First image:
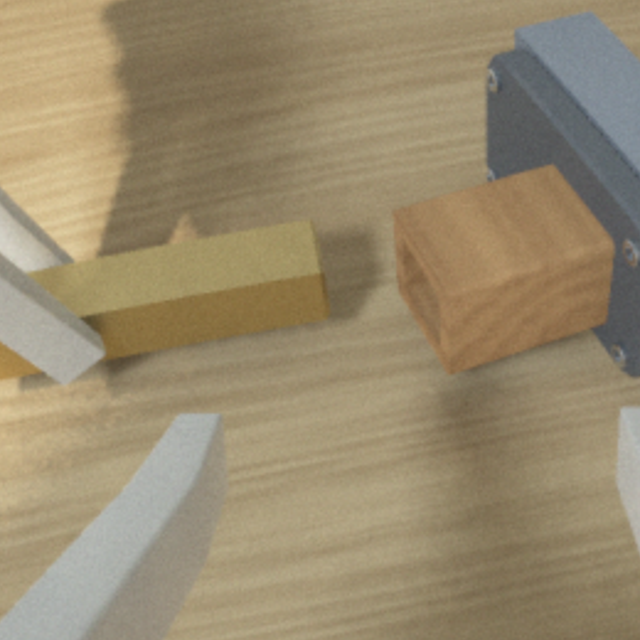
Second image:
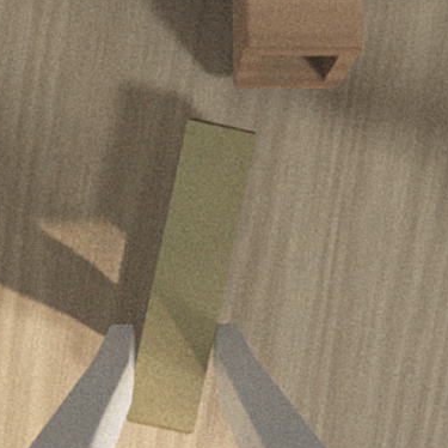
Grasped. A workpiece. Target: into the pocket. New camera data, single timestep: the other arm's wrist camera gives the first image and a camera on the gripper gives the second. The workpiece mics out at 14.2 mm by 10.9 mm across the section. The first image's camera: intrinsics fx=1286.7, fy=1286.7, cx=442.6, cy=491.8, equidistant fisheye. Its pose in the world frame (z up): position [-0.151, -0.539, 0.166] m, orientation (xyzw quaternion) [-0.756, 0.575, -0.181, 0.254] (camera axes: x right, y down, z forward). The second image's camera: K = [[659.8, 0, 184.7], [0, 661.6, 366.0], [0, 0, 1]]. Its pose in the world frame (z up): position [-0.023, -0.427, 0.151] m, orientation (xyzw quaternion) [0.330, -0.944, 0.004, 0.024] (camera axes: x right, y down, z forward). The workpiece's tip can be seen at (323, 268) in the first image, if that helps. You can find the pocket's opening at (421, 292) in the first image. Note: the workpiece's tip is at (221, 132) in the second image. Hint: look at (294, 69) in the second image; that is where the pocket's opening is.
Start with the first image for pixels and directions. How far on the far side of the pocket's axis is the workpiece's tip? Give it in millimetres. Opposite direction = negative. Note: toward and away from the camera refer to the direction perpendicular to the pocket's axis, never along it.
12.1

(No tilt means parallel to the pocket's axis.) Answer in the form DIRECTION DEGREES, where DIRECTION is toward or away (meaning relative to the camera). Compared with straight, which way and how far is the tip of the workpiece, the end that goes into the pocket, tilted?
toward 10

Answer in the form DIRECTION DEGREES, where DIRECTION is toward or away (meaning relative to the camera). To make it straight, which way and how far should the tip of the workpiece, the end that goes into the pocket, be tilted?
away 10

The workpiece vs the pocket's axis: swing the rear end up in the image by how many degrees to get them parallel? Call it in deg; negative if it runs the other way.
-8

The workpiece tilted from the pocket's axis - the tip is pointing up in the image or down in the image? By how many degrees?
8° down
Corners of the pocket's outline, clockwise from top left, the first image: (402, 237), (439, 296), (440, 348), (405, 288)
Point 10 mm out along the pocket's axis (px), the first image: (364, 310)
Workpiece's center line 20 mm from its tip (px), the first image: (208, 288)
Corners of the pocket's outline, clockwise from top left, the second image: (261, 55), (339, 55), (323, 81), (252, 81)
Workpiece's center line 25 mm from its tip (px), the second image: (196, 250)
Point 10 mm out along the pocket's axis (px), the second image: (294, 118)
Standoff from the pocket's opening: 12.0 mm
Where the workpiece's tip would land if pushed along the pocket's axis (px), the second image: (220, 73)
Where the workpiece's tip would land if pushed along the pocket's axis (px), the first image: (388, 247)
